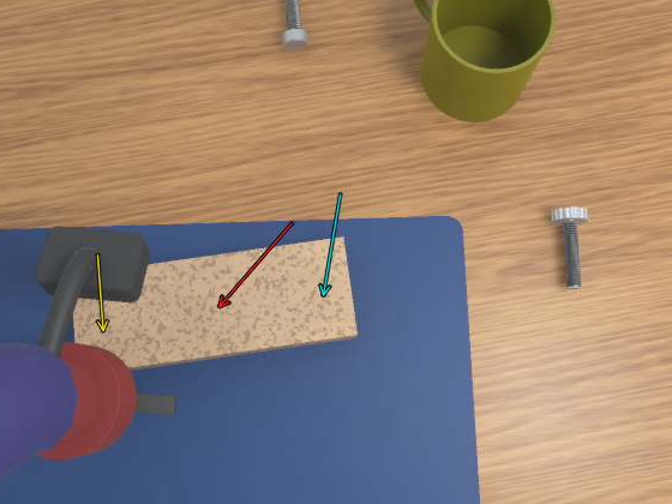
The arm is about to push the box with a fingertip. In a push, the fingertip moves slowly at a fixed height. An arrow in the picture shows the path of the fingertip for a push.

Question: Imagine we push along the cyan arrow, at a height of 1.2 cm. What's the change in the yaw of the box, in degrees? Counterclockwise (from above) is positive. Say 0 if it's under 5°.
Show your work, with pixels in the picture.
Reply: The push goes from (340, 193) to (323, 295).
In the picture, it goes mostly down.
The center of mass is at (216, 307).
The push's line passes right of the center of mass.
Pushing down, right of the center of mass, turns it clockwise.
Answer: -18
